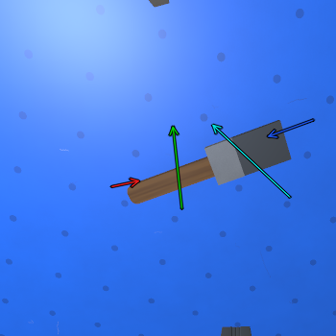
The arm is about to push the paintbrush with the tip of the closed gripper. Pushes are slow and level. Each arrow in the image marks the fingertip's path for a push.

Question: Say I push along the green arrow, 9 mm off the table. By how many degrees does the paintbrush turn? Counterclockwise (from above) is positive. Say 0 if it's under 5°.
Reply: -45
